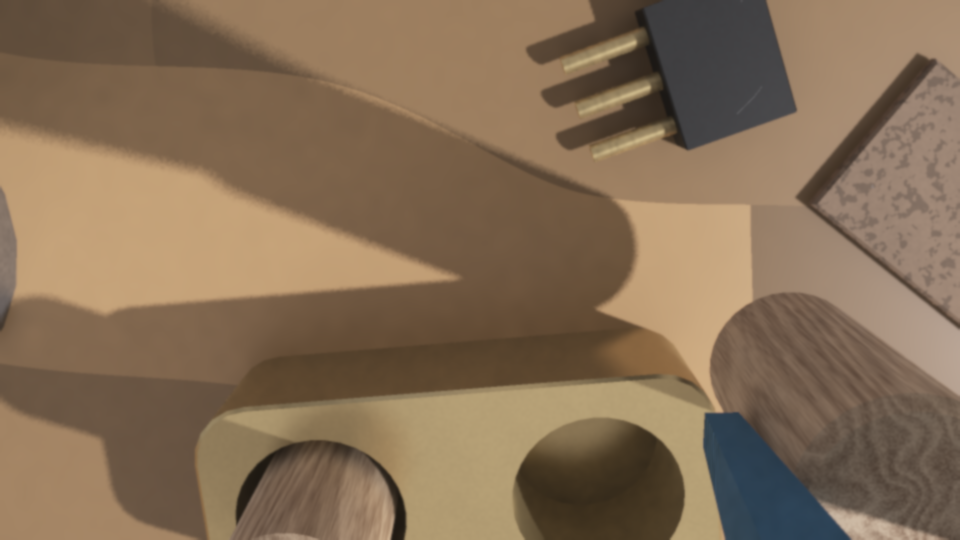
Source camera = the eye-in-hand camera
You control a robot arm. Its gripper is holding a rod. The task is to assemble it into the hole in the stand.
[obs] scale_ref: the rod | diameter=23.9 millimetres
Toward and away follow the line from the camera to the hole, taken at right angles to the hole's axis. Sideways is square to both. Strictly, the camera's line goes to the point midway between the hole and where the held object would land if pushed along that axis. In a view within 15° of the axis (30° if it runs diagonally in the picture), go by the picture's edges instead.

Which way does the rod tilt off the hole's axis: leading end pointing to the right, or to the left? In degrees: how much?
right, 2.6°
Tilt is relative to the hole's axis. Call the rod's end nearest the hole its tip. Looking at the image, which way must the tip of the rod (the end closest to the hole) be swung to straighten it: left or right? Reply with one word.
left
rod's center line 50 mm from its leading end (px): (900, 496)
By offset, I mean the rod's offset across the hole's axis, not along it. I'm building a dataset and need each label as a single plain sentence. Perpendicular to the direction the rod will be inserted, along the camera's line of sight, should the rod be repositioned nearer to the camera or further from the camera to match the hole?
It should be repositioned further from the camera.
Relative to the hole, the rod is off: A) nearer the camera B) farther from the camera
A
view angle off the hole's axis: 27.4°
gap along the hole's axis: 2.4 mm
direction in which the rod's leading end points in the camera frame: [0.08, -0.18, 0.98]
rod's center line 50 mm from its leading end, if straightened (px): (936, 517)
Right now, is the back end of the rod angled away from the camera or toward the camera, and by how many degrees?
Toward the camera, 4.5 degrees
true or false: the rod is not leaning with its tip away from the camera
false
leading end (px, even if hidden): (785, 364)
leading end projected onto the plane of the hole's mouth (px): (780, 359)
